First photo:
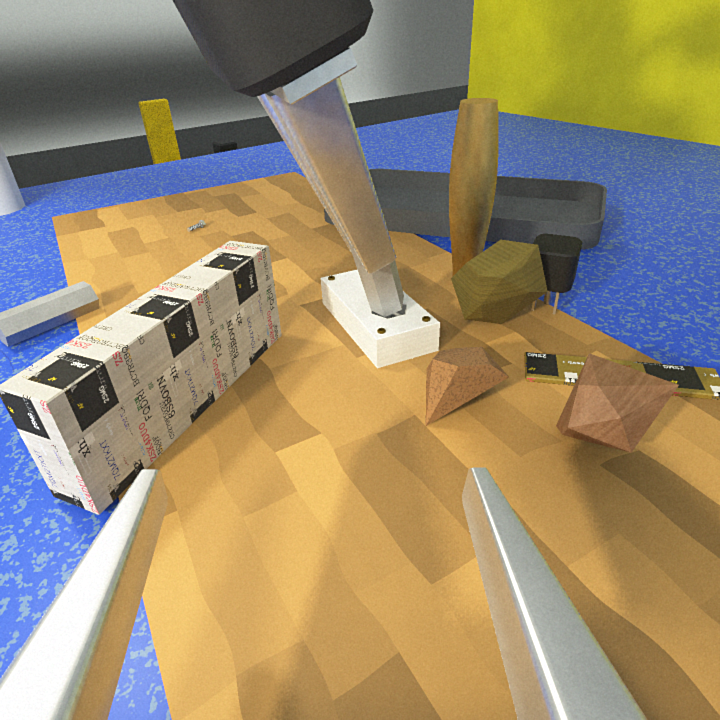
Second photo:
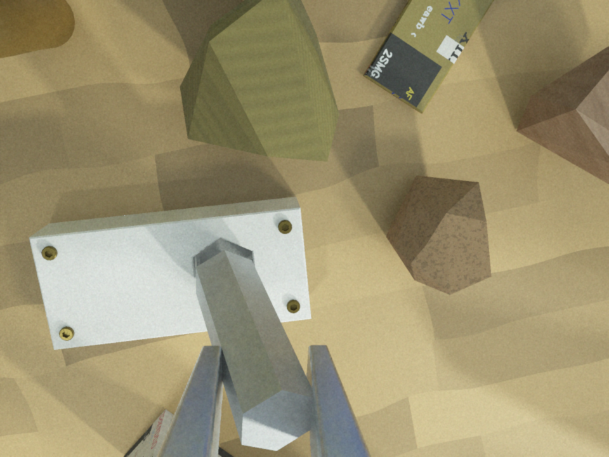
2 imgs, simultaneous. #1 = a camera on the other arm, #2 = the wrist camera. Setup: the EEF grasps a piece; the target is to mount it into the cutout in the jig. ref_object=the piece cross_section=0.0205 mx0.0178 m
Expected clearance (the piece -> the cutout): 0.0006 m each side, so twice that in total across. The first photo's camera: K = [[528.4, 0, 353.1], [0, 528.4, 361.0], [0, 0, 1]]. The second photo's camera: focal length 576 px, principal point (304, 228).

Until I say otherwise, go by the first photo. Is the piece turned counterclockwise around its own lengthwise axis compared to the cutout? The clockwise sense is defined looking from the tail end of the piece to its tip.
No
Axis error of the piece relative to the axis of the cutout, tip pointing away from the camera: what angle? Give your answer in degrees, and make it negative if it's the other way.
20
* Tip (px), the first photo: (387, 303)
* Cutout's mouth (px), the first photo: (389, 308)
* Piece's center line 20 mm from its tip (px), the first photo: (380, 278)
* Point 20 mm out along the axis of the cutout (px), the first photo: (388, 276)
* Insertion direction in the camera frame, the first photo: [0.05, 0.83, 0.56]
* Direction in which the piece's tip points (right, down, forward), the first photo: [0.24, 0.57, 0.79]
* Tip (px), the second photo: (224, 277)
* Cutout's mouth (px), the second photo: (224, 270)
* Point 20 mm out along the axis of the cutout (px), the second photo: (221, 292)
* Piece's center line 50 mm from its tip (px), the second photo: (268, 392)
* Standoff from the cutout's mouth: 3.9 mm
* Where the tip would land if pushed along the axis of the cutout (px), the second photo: (224, 273)
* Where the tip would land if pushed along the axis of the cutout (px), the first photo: (387, 309)
